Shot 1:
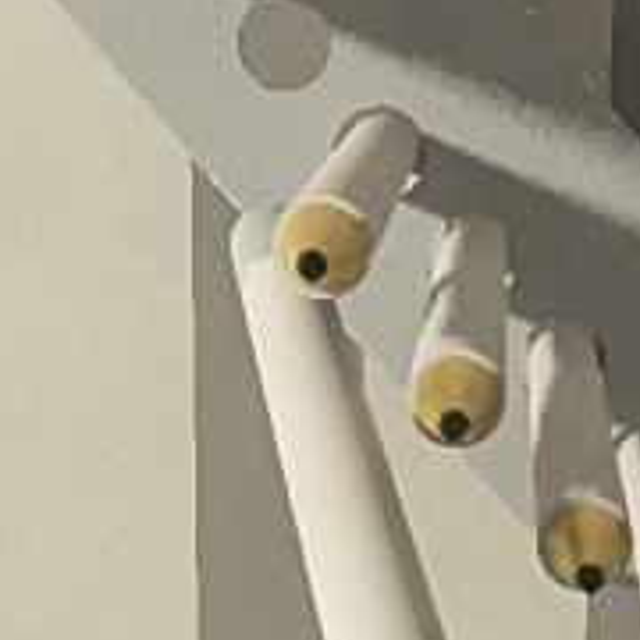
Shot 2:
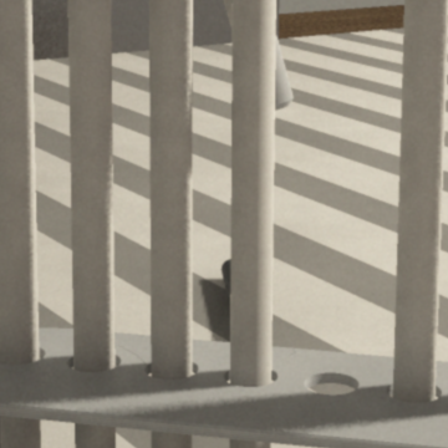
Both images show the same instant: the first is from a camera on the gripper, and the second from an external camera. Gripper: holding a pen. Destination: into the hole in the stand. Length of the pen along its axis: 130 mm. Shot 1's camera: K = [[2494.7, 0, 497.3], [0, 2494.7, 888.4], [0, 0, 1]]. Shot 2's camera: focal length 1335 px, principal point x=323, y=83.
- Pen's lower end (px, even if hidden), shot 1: x=271, y=241
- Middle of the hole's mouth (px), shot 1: x=284, y=43
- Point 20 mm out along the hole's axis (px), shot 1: x=266, y=51
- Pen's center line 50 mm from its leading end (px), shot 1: x=341, y=486
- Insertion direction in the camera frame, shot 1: [0.00, -0.36, 0.93]
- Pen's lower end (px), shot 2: x=274, y=108
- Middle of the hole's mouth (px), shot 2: x=331, y=383
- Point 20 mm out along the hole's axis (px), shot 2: x=333, y=271
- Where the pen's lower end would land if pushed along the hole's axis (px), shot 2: x=271, y=360
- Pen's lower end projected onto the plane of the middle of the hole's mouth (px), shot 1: x=311, y=190
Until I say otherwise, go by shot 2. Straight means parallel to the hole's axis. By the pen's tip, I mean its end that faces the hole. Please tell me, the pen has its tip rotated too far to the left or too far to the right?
Too far to the right.
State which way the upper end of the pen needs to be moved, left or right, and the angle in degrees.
Right, 16 degrees
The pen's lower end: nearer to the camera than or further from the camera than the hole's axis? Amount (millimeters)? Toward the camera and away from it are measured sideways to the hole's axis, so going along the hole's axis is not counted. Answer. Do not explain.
Further, 10 mm
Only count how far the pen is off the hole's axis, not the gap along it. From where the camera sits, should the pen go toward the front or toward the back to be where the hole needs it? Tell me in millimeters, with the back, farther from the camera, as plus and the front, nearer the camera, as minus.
-10 mm
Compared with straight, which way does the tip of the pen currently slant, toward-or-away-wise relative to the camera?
Toward the camera
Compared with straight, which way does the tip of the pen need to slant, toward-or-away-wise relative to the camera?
Away from the camera
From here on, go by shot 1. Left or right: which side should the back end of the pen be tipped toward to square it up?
Left
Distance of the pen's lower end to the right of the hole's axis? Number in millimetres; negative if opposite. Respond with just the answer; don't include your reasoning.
2
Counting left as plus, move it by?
2 mm
